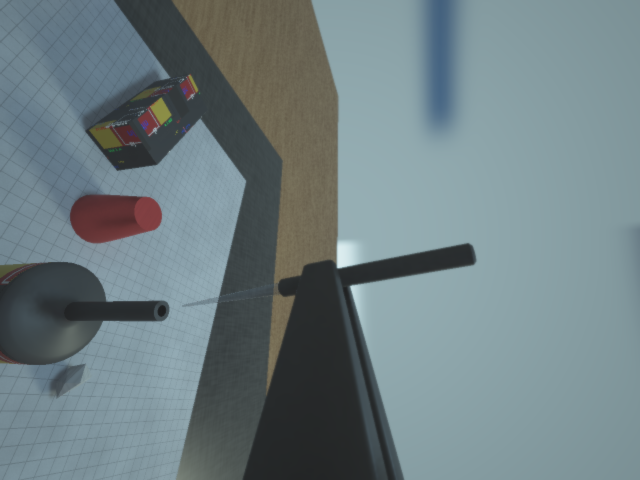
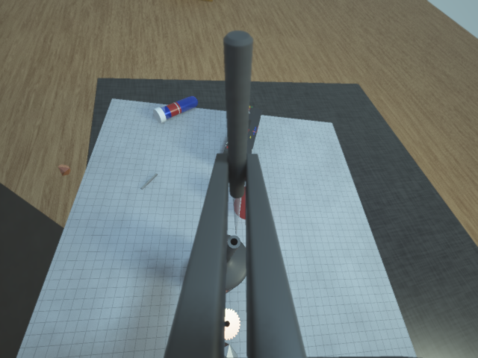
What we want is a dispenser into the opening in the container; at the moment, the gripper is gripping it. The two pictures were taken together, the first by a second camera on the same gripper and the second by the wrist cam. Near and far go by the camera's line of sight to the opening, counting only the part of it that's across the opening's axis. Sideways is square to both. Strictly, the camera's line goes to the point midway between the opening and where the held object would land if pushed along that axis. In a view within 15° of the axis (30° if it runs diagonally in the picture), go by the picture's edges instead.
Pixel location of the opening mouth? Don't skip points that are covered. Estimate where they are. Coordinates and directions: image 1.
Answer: (161, 310)

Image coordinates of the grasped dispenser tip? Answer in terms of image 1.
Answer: (182, 306)

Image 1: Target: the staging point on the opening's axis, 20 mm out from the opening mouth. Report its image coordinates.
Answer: (197, 310)

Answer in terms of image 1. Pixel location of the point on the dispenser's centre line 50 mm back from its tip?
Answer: (271, 289)

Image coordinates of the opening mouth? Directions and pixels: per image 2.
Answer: (234, 241)

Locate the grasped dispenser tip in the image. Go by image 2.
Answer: (236, 234)

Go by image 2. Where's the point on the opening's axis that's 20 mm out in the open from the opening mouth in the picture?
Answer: (238, 233)

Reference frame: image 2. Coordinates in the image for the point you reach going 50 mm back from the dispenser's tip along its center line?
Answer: (236, 197)

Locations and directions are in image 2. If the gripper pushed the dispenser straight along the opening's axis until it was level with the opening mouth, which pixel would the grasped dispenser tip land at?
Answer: (234, 238)

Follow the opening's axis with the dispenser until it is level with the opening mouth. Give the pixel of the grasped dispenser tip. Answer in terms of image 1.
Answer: (163, 306)

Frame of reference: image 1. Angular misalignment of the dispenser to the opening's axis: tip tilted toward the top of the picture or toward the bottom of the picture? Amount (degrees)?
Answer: Down, 7°

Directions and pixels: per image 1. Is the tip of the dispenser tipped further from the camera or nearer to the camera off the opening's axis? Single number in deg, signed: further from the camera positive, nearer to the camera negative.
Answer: 8
